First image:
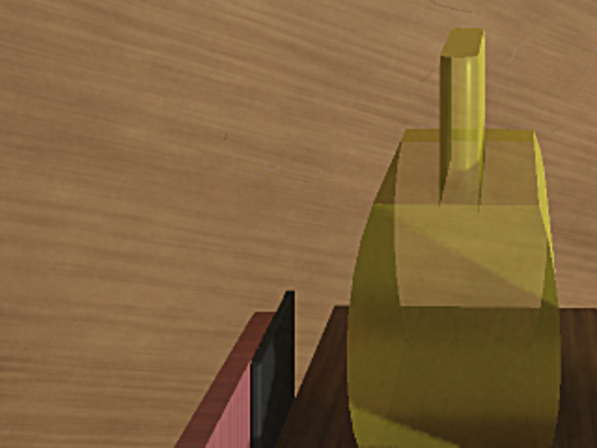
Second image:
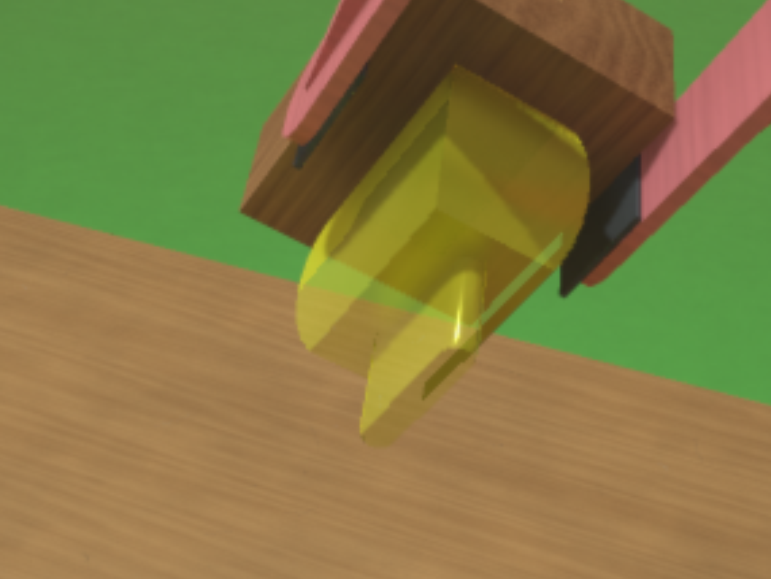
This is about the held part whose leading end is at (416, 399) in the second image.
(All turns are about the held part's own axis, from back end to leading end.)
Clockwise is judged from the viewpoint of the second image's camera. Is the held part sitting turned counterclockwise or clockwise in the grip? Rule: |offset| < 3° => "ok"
ok
